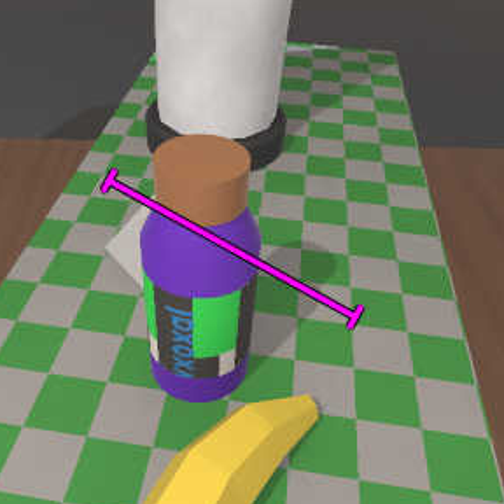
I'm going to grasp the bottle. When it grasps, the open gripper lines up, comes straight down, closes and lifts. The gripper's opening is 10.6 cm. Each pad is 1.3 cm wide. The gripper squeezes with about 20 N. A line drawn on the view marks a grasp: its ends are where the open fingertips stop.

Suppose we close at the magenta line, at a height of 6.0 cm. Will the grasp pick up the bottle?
Yes.
